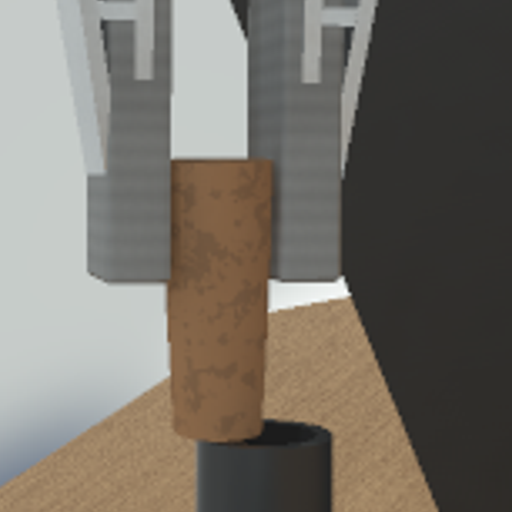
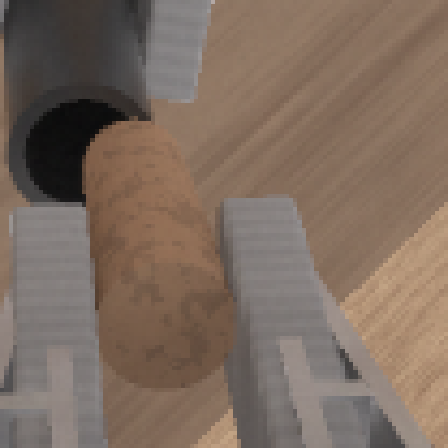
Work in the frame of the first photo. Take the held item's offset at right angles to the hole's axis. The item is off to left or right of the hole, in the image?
Left
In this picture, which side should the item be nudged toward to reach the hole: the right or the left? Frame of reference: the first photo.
It should be nudged toward the right.
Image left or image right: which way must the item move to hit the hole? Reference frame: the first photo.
Image right
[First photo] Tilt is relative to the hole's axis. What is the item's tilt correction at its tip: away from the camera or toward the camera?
The tip needs 2.1° toward the camera.
